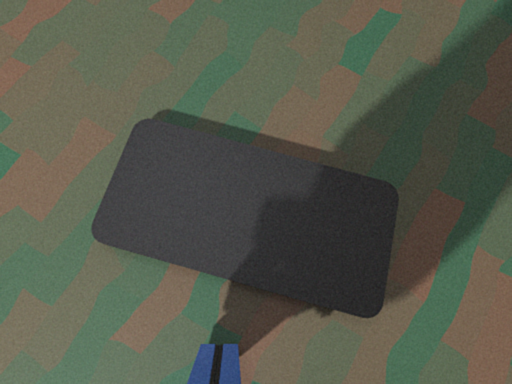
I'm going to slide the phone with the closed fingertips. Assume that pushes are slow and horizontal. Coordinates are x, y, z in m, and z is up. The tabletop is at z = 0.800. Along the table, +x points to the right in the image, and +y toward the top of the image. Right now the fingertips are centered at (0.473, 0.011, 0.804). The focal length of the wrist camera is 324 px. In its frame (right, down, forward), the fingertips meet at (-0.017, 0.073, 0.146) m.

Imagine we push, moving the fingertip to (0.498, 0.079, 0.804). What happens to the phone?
It slides, and turns counterclockwise by about 20° (seen from above).
